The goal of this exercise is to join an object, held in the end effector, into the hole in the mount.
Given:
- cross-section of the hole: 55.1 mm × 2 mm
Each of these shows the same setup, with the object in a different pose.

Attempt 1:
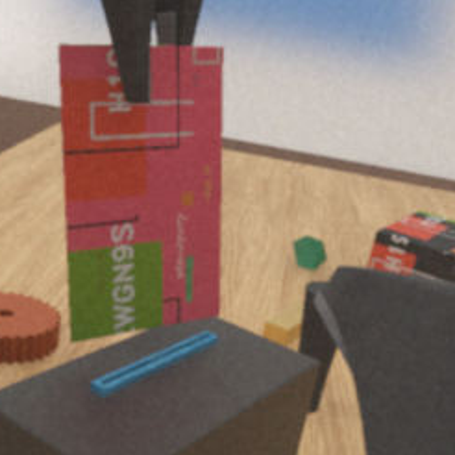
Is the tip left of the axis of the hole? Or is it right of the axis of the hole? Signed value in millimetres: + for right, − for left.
-5

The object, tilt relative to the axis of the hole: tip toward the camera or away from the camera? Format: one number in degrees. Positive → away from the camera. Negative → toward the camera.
-6.4
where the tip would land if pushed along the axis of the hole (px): (146, 344)

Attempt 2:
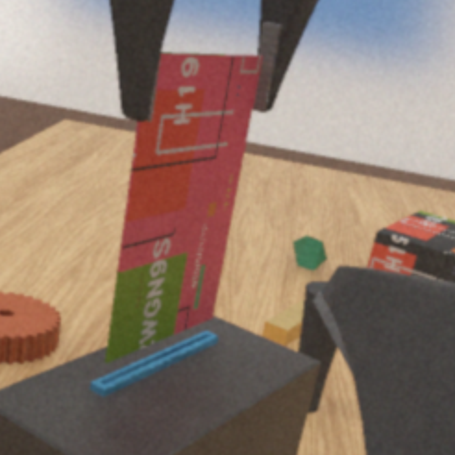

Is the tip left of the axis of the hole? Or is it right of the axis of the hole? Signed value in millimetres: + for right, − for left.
0

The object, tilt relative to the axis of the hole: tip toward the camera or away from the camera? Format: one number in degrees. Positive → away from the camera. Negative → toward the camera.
0.0
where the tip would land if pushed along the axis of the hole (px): (160, 356)

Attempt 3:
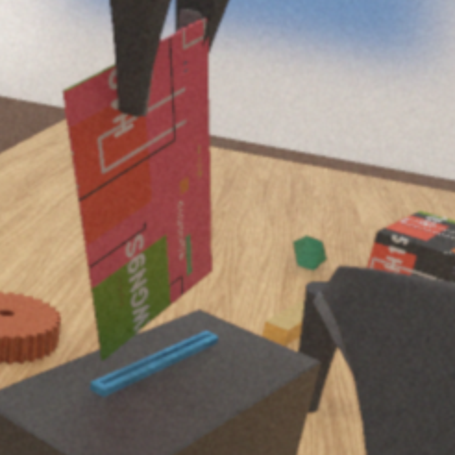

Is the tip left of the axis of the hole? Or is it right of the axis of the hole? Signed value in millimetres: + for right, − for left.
-2

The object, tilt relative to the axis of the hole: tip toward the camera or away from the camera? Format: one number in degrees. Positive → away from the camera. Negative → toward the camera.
17.8
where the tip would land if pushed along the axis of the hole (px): (155, 344)

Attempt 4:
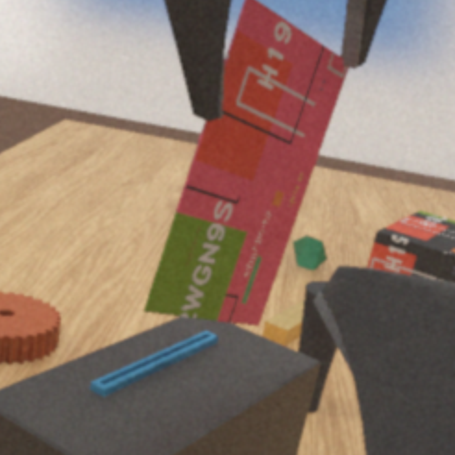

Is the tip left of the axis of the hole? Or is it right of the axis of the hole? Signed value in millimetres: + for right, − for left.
12

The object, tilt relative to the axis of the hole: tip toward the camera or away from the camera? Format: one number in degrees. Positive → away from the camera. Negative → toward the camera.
-14.0
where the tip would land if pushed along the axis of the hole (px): (195, 375)
